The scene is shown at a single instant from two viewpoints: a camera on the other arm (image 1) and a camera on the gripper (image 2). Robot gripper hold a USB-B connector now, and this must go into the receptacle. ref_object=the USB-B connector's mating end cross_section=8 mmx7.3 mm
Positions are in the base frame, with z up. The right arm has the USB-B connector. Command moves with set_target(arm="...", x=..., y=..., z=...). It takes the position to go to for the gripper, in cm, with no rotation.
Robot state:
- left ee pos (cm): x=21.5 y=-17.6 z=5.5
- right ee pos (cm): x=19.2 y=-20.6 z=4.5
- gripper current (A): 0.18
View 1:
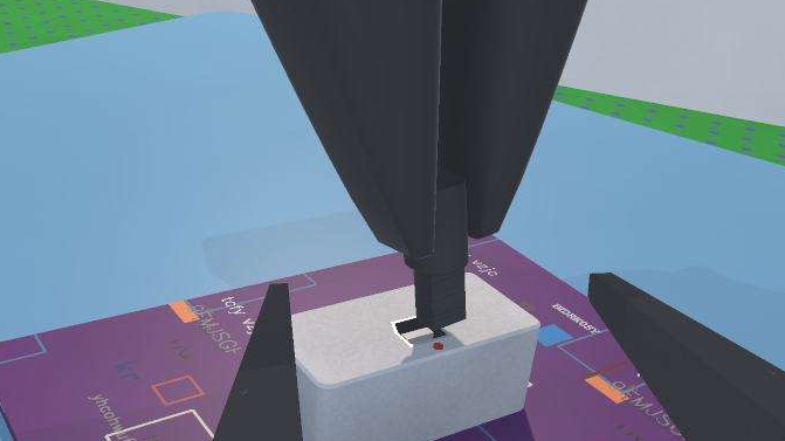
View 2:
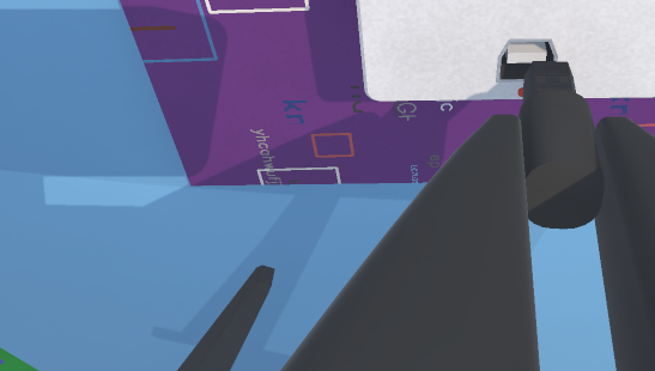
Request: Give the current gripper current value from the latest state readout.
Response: 0.18 A
